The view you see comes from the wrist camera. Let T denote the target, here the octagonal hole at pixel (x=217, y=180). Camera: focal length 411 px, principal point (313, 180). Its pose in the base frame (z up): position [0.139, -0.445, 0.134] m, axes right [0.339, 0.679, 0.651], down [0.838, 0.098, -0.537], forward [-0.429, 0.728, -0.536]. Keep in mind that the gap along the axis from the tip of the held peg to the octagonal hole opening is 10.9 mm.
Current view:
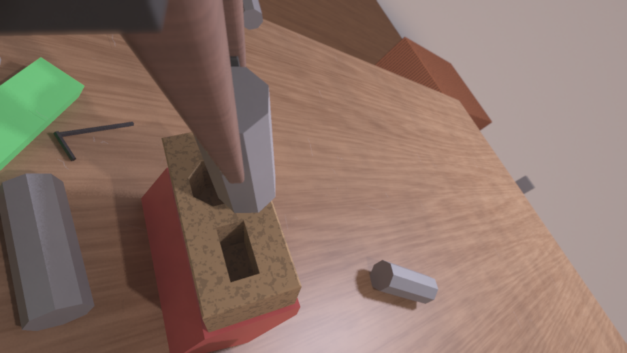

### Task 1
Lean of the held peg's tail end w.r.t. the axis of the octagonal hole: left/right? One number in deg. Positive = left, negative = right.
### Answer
5
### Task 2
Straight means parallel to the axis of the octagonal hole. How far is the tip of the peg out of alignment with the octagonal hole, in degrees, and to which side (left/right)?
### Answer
5 degrees, right
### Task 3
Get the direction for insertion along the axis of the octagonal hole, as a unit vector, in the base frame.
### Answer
[0.00, 0.58, -0.81]
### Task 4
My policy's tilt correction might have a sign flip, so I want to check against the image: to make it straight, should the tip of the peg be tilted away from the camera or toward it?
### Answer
The tip should be tilted toward the camera.
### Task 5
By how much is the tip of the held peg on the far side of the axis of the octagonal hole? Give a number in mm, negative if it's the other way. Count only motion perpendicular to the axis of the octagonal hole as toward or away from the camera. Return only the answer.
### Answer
-10
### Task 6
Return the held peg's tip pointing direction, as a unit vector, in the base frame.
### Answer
[-0.04, 0.66, -0.75]
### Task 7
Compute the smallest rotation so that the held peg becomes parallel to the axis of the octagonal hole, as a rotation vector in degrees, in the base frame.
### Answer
[-6, -2, -1]
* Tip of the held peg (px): (247, 186)
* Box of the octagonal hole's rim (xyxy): [189, 157, 245, 205]
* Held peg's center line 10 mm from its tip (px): (245, 176)
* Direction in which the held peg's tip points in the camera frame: [-0.05, 0.43, 0.90]
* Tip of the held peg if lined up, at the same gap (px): (216, 168)
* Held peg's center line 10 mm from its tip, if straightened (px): (247, 175)
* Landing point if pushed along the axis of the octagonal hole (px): (247, 198)
